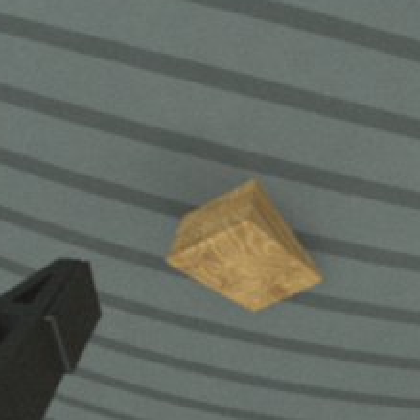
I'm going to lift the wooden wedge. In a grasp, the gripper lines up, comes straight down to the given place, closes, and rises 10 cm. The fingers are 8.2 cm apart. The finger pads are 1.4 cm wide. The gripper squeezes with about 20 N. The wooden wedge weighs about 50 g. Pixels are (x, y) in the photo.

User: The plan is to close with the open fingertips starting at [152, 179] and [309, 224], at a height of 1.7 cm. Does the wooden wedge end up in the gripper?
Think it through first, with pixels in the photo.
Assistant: Way in: clear.
The fingers overlap it by 2.9 cm from their tips.
They meet a corner or a slope.
That's too steep for friction to hold.
Answer: No
